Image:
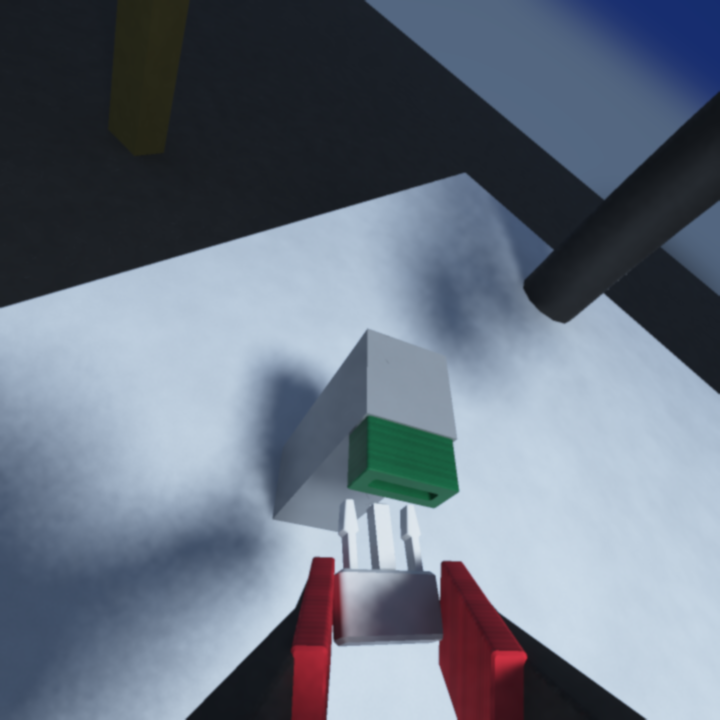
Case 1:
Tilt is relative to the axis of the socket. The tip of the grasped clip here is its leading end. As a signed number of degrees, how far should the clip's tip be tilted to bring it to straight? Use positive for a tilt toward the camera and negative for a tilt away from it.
-4°
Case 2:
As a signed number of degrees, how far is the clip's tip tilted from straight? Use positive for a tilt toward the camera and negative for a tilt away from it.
+4°
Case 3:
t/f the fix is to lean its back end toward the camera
true
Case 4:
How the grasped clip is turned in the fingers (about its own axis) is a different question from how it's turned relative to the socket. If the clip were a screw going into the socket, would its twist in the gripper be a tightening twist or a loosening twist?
It would be a tightening twist of 22 degrees.
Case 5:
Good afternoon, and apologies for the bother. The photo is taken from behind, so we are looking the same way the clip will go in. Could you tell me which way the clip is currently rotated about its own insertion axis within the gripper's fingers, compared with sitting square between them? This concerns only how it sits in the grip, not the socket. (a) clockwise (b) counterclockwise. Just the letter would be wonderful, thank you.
a
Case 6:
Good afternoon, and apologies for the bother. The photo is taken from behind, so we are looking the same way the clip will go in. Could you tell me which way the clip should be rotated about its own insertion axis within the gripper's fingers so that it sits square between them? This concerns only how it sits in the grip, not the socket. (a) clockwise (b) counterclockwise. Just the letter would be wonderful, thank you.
b
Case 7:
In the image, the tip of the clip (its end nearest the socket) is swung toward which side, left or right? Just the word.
left
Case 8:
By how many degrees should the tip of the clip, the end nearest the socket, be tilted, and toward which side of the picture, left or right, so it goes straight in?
5° to the right
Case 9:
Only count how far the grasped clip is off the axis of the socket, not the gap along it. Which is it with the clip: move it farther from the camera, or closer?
Move it farther from the camera, 20 mm.
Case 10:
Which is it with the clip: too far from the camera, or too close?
Too close to the camera, 20 mm.
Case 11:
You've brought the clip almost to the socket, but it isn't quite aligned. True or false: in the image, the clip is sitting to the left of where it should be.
True
